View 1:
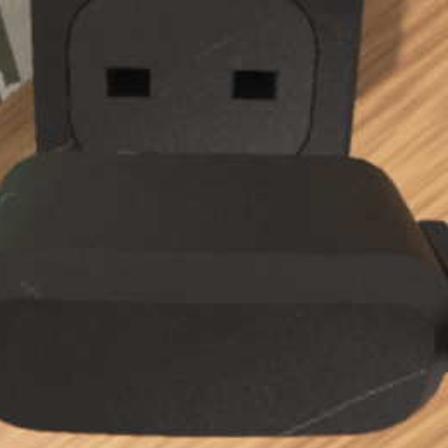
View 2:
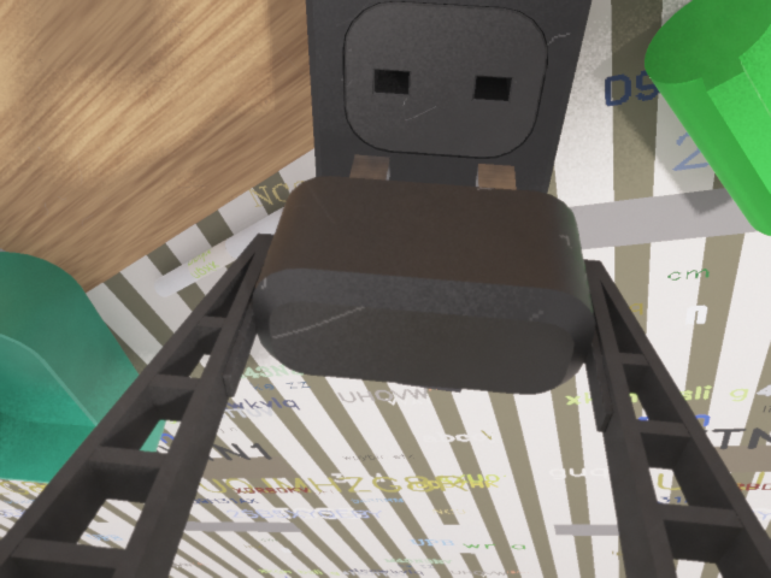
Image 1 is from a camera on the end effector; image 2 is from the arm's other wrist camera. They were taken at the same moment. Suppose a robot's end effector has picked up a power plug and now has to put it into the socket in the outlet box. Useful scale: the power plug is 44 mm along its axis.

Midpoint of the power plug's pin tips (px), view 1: (196, 165)
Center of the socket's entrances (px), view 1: (191, 84)
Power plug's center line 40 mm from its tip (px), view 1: (202, 345)
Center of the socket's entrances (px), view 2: (441, 86)
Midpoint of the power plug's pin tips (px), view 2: (433, 168)
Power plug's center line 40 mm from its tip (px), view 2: (419, 328)
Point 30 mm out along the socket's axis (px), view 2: (435, 160)
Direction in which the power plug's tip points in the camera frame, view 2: [0.10, -0.69, 0.72]
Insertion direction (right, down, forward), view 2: [0.10, -0.69, 0.72]
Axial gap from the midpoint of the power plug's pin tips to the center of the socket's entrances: 34 mm
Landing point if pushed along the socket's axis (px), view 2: (440, 83)
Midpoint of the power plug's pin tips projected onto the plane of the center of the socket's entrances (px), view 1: (193, 87)

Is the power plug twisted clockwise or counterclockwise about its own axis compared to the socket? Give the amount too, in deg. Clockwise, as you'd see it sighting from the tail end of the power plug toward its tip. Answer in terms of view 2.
0°

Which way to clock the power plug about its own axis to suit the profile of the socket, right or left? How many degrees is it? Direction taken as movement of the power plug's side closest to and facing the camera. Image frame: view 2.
0°
